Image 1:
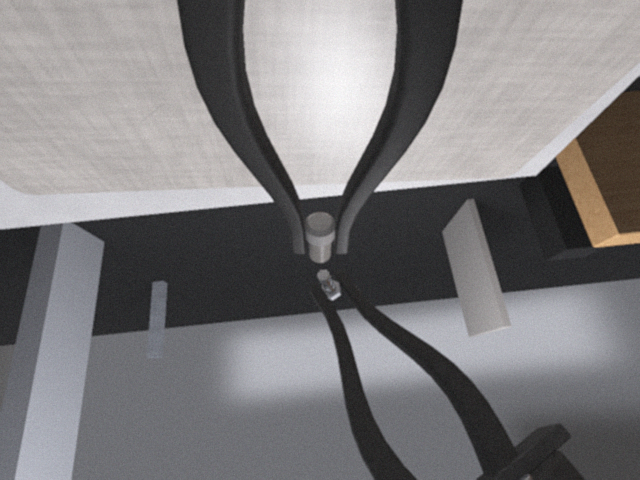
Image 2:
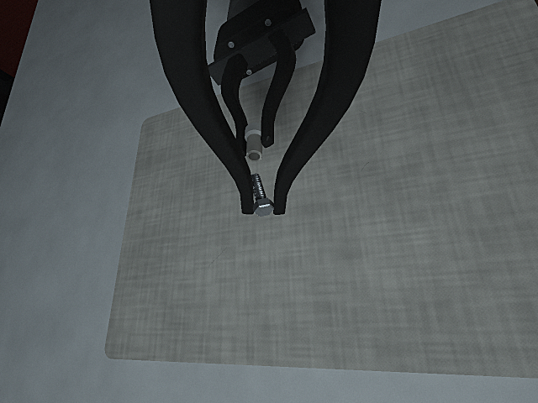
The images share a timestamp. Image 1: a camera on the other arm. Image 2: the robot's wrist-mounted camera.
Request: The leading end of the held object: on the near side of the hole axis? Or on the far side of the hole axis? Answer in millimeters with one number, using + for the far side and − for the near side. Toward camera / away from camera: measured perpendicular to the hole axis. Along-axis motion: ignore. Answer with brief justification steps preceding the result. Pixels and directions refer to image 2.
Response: Image 2: tip at (254, 176), hole at (254, 156)
Image 1: tip at (323, 275), hole at (319, 254)
Let g be the gap along the axis, d the offset away from image 2's camera, and s the offset to the right in image 2
s ≈ 0.6 mm
In image 2 it looks 10.8 mm out along the axis: 0.72 g + 0.69 d = 10.8
In image 1 it looks 10.2 mm out along the axis: 0.53 g - 0.71 d - 0.46 s = 10.2
Solving: g = 17.0 mm, d = -2.1 mm
So: -2.1
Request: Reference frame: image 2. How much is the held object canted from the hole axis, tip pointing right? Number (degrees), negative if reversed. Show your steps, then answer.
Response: Tip at (254, 176)
20 mm back along its center line: (263, 206)
If it were straight, that would be at (253, 207)
The difference has a component of 9.6 px right
At about 1.99 px/mm, that's 9.6 / 1.99 = 4.8 mm
Its rear end leans asin(4.8 / 20) = 14° that way, so its tip points left
So: -14
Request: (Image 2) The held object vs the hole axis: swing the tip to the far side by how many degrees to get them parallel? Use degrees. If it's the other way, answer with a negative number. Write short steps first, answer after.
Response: Tip at (254, 176)
20 mm back along its center line: (263, 206)
If it were straight, that would be at (253, 207)
The difference has a component of 0.8 px to the near side
At about 1.11 px/mm, that's 0.8 / 1.11 = 0.7 mm
Its rear end leans asin(0.7 / 20) = 2° that way, so its tip points to the far side
So: -2
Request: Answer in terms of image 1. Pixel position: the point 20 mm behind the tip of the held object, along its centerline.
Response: (331, 289)
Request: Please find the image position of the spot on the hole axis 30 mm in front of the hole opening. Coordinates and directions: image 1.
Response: (319, 284)
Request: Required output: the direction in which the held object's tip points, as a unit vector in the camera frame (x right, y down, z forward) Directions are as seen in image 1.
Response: [-0.22, -0.47, -0.86]
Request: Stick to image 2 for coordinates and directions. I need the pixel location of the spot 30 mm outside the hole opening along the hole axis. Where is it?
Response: (252, 198)
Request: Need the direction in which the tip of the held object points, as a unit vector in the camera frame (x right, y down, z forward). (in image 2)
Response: [-0.24, -0.78, 0.57]
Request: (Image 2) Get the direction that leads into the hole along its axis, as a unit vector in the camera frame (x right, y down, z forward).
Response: [0.00, -0.82, 0.57]
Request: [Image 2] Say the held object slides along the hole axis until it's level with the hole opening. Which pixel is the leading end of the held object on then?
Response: (255, 154)
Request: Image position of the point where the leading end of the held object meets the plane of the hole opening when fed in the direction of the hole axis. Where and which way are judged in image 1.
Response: (323, 256)
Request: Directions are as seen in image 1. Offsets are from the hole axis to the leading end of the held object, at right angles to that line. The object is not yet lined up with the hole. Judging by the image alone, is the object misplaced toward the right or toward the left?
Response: Toward the right
